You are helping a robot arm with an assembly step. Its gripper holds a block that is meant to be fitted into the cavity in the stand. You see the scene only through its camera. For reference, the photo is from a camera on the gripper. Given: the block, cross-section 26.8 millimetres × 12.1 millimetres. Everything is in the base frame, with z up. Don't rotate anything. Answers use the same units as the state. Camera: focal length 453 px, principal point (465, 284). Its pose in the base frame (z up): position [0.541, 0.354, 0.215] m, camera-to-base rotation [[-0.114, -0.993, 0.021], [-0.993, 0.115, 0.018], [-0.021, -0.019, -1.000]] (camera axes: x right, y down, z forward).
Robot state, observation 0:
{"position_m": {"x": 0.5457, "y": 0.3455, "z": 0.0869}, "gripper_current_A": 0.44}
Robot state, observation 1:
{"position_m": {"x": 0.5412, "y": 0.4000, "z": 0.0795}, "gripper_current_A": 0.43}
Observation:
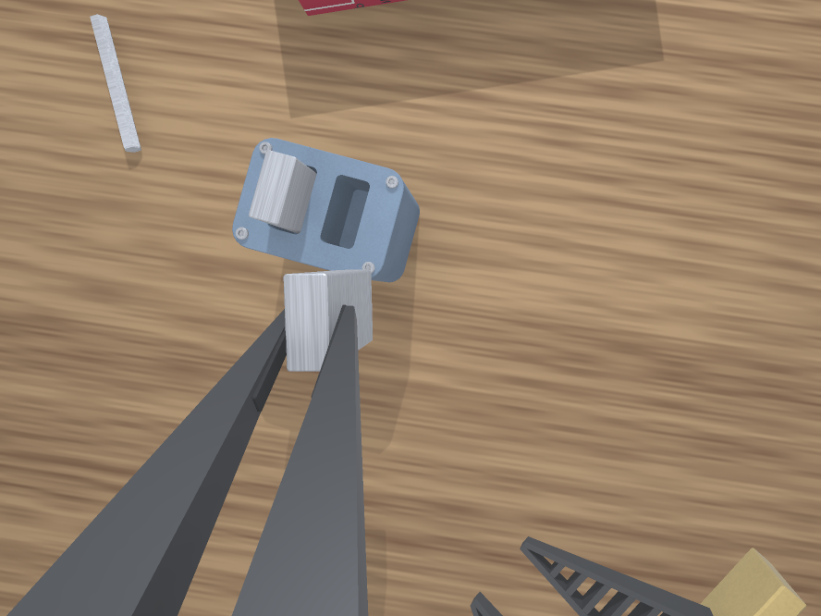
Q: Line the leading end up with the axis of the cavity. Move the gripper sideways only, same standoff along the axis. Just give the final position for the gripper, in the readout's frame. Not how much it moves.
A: {"x": 0.5812, "y": 0.4061, "z": 0.0795}
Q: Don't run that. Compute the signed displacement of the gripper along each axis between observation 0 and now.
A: {"x": -0.0045, "y": 0.0545, "z": -0.0074}
